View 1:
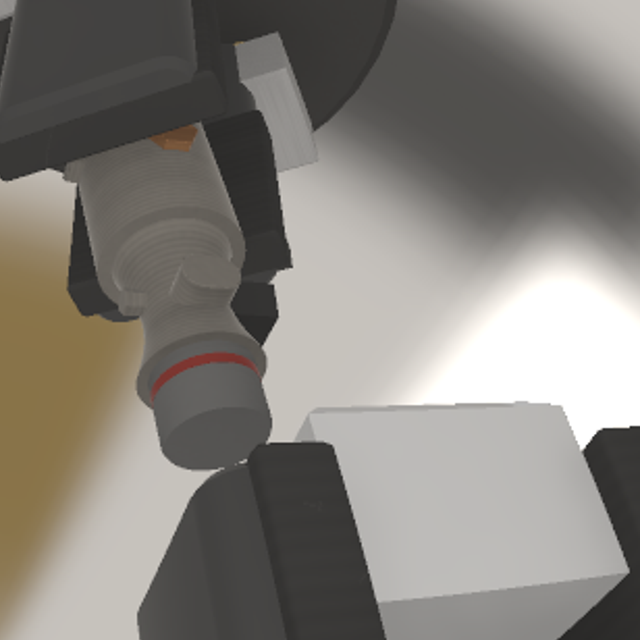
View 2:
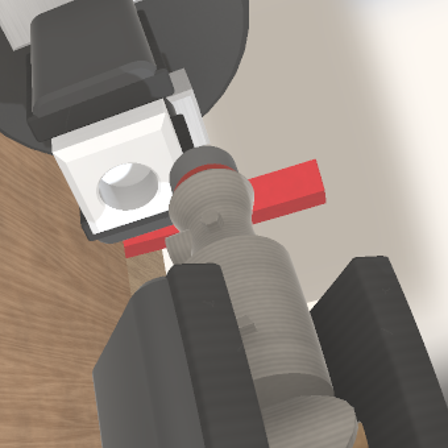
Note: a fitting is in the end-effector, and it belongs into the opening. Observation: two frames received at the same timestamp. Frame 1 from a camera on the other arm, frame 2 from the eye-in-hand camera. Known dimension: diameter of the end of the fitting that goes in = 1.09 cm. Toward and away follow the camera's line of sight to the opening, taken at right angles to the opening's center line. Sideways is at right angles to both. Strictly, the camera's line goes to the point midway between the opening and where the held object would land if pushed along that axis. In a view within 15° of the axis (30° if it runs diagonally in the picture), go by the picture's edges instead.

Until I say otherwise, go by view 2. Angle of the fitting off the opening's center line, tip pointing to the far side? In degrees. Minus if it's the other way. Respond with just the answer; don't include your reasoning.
1
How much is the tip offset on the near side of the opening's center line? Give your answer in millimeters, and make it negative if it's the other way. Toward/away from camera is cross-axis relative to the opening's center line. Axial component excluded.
10.4
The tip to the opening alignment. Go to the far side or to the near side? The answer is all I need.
far side
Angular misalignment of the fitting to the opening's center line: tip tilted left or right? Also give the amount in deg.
0°
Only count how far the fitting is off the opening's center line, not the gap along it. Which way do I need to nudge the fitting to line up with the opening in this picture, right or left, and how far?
Left, 12.8 mm
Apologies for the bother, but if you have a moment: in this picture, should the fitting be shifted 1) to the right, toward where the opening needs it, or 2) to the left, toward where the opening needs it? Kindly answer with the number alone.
2
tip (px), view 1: (217, 440)
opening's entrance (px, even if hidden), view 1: (398, 469)
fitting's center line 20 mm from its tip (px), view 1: (177, 282)
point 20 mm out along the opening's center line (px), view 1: (332, 283)
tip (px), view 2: (202, 172)
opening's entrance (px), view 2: (128, 189)
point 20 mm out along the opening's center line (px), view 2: (142, 269)
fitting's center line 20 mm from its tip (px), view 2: (229, 265)
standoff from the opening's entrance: 12.9 mm
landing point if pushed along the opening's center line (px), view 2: (186, 125)
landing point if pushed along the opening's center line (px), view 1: (244, 561)
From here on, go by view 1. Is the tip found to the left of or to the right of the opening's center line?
left
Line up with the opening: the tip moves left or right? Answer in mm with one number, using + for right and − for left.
14.4
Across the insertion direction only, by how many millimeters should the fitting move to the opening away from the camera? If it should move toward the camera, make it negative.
-8.0 mm
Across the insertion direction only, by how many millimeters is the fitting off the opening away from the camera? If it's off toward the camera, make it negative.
+8.0 mm
